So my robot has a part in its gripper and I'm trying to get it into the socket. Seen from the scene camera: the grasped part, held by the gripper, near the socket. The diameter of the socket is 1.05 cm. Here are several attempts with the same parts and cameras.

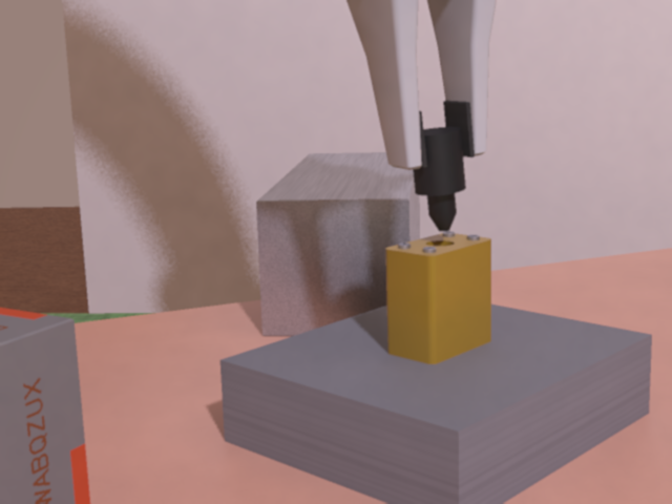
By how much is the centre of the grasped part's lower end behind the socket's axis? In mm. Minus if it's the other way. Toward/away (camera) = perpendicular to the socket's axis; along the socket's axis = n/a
-2

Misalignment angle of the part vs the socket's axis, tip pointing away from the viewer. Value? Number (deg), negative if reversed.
3
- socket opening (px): (440, 243)
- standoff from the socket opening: 5 mm

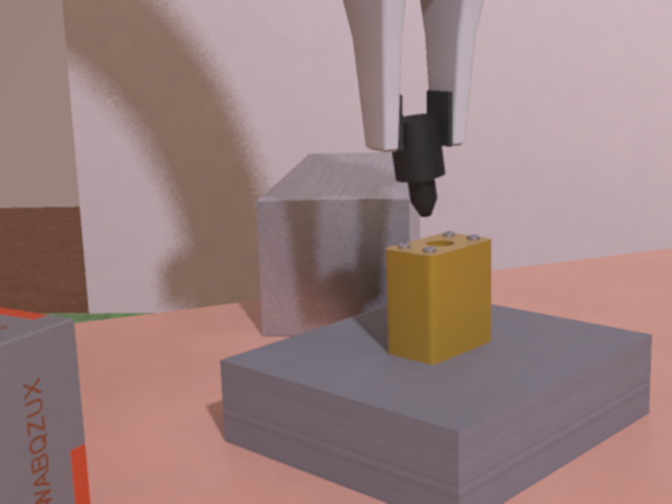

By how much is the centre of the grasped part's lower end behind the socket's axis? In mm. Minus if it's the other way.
3

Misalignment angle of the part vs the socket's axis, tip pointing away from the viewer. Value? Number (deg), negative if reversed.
4
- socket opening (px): (440, 243)
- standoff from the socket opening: 10 mm

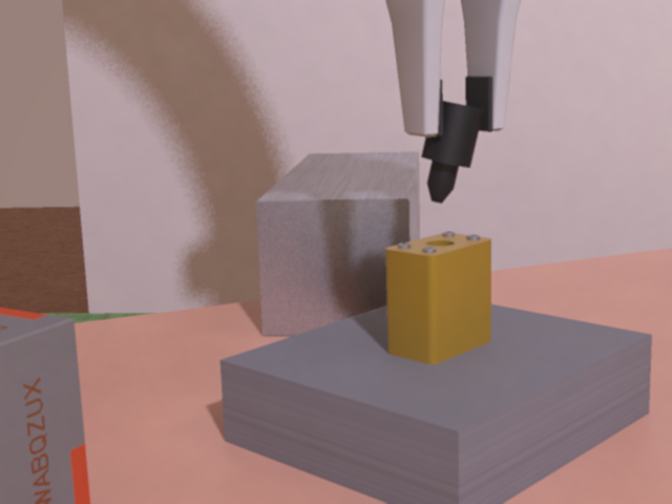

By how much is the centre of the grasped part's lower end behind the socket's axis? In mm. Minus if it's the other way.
2

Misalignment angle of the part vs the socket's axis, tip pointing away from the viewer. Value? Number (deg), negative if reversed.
-4
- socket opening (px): (440, 243)
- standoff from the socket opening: 15 mm

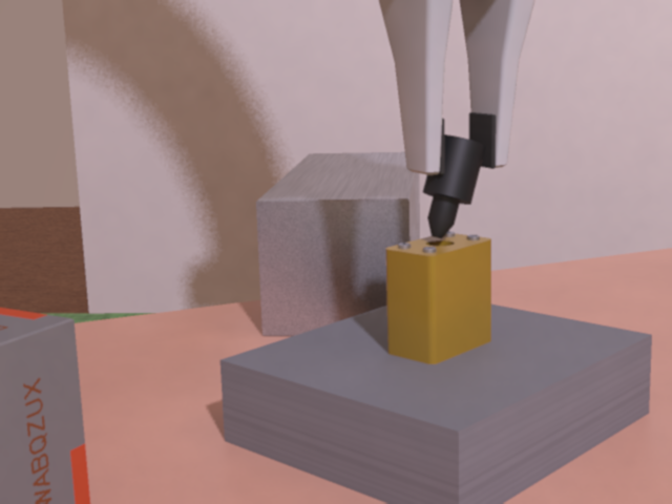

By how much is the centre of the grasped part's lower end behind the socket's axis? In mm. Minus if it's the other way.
-1

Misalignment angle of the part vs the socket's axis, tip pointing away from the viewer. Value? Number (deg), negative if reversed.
-16
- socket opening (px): (440, 243)
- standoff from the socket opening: 2 mm

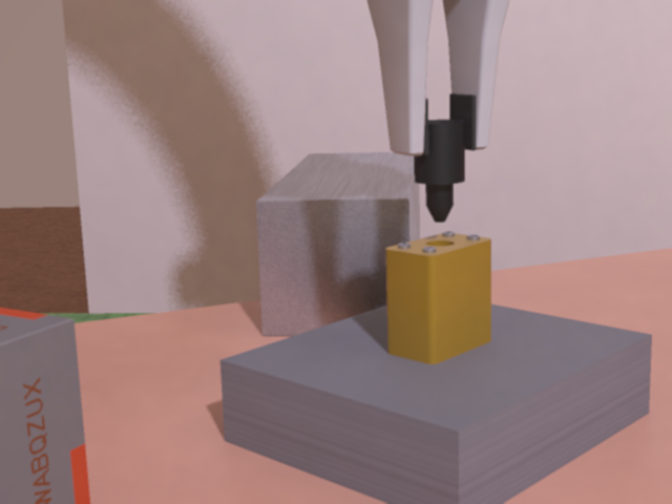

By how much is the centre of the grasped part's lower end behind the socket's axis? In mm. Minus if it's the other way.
0

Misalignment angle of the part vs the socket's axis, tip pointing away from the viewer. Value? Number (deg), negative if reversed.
0
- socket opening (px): (440, 243)
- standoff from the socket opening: 8 mm

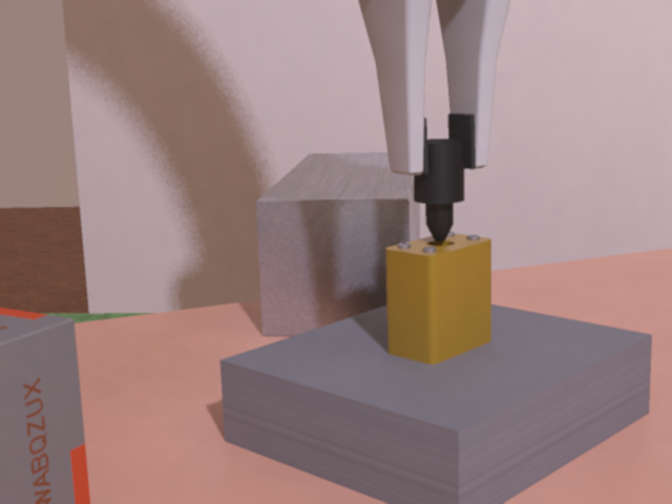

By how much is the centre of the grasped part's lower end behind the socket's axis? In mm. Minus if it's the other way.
0

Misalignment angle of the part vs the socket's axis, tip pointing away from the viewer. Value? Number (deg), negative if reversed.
0
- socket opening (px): (440, 243)
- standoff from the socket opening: 1 mm

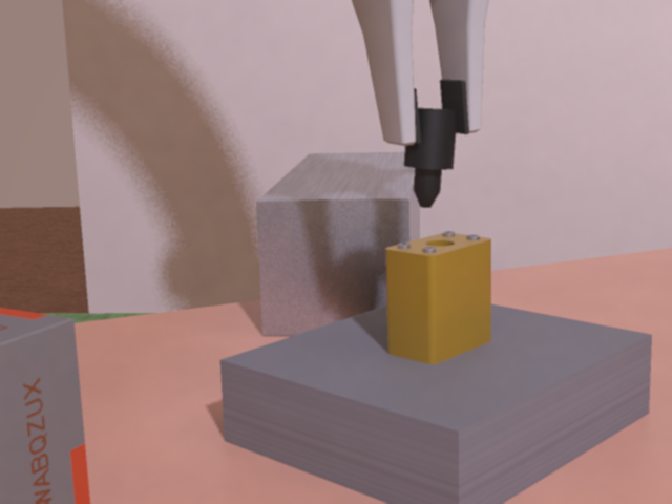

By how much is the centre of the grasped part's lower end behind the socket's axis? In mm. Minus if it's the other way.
8

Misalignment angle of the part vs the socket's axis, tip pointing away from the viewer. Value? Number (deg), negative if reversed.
-3
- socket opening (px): (440, 243)
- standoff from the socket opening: 12 mm
